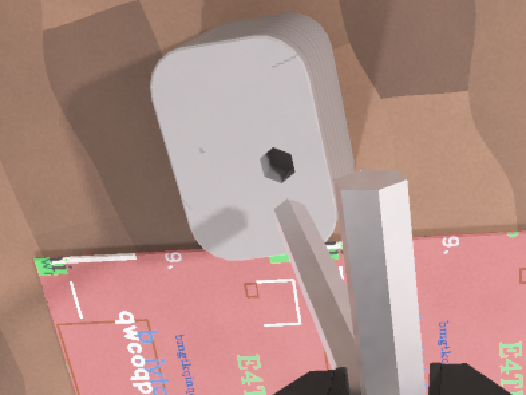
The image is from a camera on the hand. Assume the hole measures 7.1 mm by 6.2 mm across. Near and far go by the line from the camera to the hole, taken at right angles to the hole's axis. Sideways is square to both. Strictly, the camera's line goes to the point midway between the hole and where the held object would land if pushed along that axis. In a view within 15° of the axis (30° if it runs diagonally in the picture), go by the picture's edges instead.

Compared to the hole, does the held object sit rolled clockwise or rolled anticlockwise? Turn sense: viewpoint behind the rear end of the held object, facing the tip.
Clockwise
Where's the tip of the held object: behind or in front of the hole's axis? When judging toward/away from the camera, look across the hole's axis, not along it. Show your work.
Tip at [290, 214], hole at [277, 165]
Gap along the axis ≈ 15.5 mm
Pushed straight in, it lands at [304, 187]
Its miss has a component of 5.0 px away from the viewer
Scale that way ≈ 4.93 px/mm
Offset = 5.0 / 4.93 = 1.0 mm
Final answer: Behind
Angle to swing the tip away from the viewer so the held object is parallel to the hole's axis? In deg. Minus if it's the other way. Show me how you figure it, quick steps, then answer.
Tip at [290, 214]
50 mm back along its center line: [343, 333]
If it were straight, that would be at [221, 348]
The difference has a component of 64.3 px toward the viewer
At about 6.97 px/mm, that's 64.3 / 6.97 = 9.2 mm
Its rear end leans asin(9.2 / 50) = 11° that way, so its tip points away from the viewer
Final answer: -11
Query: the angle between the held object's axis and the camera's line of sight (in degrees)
19
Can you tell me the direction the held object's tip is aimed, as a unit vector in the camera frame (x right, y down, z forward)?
[-0.27, -0.44, 0.86]
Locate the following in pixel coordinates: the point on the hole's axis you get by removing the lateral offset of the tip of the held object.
[261, 190]
